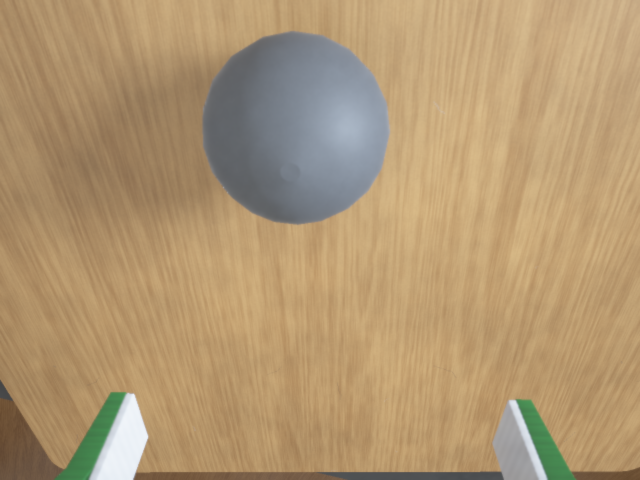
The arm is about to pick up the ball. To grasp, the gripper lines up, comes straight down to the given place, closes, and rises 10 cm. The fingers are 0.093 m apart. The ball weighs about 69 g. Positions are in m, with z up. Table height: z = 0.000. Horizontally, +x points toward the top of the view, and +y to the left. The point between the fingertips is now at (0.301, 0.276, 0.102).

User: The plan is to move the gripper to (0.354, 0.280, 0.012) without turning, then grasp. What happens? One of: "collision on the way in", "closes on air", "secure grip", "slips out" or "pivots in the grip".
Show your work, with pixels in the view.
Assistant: Open fingertips: (182, 106) and (441, 110)
Their height above the table: 0.012 m
Way in: clear.
The fingers overlap it by 0.049 m from their tips.
Width at the pads: 0.060 m
Once gripped, the pads press on it head-on.
Weight: about 69 g
Center of mass: (296, 132), 0.002 m horizontally from the middle of where it's gripped
The pads can hold that.
Answer: secure grip

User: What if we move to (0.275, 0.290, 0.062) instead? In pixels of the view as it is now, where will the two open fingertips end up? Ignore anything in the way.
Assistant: (156, 365) and (412, 370)

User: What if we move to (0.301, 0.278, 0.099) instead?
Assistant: (138, 407) and (490, 414)

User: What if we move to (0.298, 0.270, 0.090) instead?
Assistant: (177, 387) and (504, 393)

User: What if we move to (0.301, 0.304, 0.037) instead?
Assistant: (125, 265) and (372, 269)

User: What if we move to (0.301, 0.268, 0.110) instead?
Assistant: (164, 445) and (544, 452)

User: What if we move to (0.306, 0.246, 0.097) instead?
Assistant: (258, 389) and (614, 395)

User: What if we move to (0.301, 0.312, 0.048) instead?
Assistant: (92, 282) and (351, 287)
